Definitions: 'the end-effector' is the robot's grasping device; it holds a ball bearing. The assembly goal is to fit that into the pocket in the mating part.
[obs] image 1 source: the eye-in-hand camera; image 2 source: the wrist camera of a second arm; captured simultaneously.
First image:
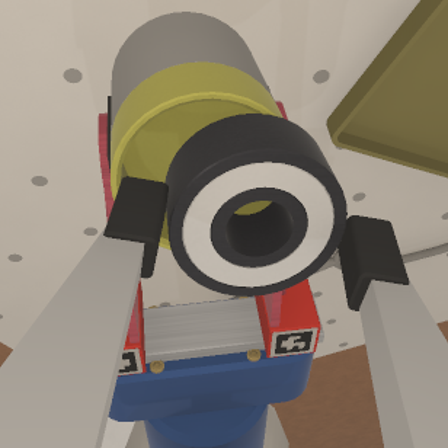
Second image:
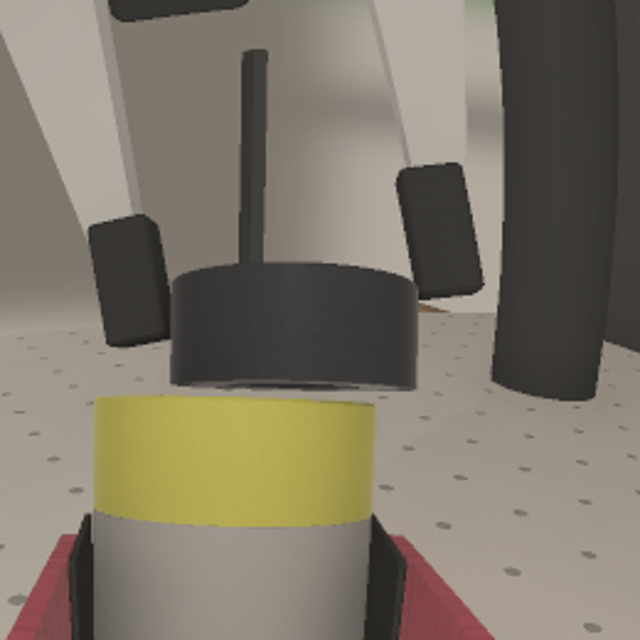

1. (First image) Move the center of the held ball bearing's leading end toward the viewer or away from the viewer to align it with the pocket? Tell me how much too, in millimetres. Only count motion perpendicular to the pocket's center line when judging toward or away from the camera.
toward, 3.2 mm
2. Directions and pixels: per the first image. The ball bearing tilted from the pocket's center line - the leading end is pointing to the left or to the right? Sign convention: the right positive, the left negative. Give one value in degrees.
0
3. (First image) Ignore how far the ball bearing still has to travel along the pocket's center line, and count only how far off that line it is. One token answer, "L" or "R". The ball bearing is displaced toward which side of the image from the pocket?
R
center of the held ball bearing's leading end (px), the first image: [247, 188]
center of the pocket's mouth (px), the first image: [207, 181]
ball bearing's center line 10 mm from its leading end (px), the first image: [255, 215]
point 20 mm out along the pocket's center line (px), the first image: [220, 239]
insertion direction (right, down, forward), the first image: [-0.17, -0.58, 0.80]
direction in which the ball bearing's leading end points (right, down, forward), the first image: [-0.15, -0.57, 0.81]
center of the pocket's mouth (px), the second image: [235, 398]
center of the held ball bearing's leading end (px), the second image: [293, 386]
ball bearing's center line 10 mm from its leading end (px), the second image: [294, 316]
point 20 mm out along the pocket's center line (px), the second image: [237, 260]
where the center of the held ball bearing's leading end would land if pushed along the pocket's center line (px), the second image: [293, 400]
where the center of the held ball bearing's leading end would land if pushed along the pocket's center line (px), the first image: [245, 183]
